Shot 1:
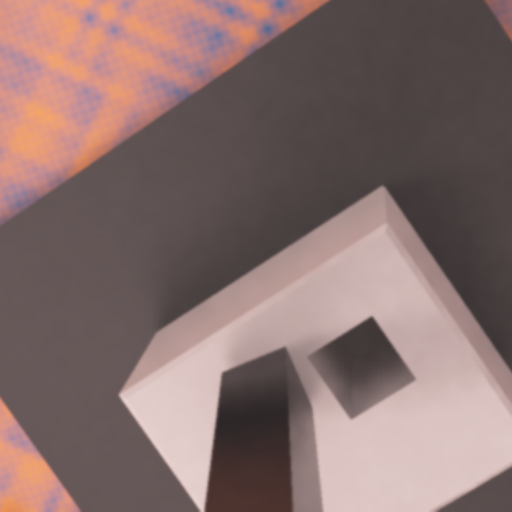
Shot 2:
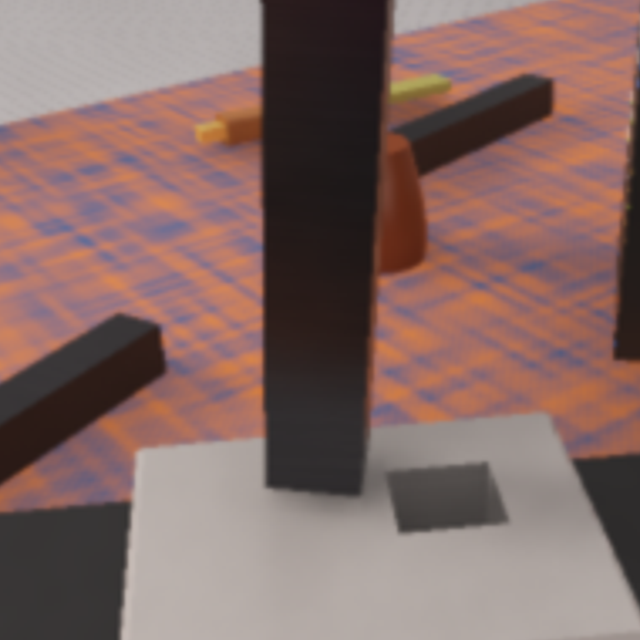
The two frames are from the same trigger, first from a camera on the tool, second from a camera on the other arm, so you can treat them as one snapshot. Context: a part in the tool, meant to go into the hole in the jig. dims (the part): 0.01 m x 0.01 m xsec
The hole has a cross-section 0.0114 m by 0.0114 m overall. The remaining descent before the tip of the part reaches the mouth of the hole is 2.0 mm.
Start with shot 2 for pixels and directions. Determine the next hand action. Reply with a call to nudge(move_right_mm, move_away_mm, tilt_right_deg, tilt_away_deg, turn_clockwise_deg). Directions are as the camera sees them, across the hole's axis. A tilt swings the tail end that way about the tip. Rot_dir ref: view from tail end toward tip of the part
nudge(13.2, -3.9, -5, 2, -12)
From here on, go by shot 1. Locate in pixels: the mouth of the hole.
[361, 368]
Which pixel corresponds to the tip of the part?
[267, 389]
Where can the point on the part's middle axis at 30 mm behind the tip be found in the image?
[266, 490]
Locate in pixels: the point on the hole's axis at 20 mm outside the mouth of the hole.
[361, 427]
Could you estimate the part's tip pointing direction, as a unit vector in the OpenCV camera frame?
[0.00, -0.11, 0.99]
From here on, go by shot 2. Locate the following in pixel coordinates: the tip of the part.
[318, 464]
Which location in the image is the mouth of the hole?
[445, 496]
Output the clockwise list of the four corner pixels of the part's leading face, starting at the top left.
[278, 434], [369, 442], [360, 497], [264, 488]
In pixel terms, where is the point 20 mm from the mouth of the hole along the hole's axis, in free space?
[445, 323]
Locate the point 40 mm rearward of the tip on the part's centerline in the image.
[328, 82]
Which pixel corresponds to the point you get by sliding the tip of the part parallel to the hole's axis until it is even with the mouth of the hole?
[319, 480]
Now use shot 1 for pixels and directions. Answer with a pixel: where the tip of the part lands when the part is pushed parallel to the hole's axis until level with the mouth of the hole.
[268, 384]
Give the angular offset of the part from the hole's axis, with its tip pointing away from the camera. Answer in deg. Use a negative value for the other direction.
1.0
